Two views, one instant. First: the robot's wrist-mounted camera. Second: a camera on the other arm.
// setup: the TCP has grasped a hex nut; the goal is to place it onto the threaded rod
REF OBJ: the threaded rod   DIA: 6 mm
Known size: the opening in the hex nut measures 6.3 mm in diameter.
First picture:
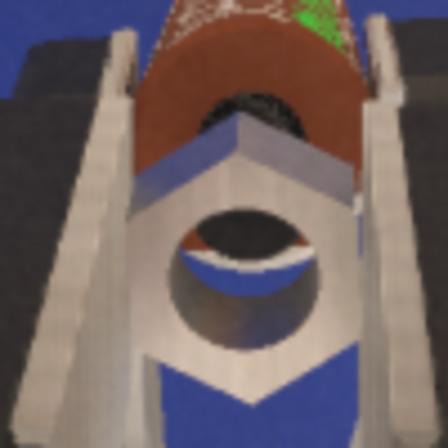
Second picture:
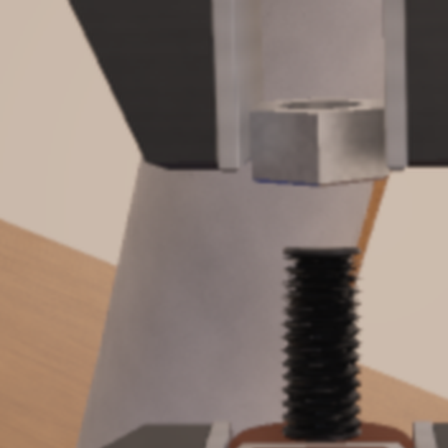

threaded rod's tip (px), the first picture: (249, 200)
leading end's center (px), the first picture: (247, 229)
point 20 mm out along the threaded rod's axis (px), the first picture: (242, 319)
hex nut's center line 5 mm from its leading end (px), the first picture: (244, 279)
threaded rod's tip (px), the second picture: (321, 247)
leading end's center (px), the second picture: (321, 175)
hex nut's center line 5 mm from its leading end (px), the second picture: (319, 106)
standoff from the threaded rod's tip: 5.3 mm
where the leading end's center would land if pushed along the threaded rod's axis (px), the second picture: (321, 247)
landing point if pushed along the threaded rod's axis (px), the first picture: (249, 203)
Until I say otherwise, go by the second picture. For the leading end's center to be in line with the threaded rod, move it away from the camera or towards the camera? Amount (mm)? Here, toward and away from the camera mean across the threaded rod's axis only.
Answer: 0.1 mm away
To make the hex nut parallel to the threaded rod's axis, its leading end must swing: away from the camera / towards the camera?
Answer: towards
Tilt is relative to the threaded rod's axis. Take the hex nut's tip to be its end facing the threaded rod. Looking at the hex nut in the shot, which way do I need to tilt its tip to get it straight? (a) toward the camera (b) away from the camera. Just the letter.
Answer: a
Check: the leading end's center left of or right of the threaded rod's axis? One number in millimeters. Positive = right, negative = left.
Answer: 0.0
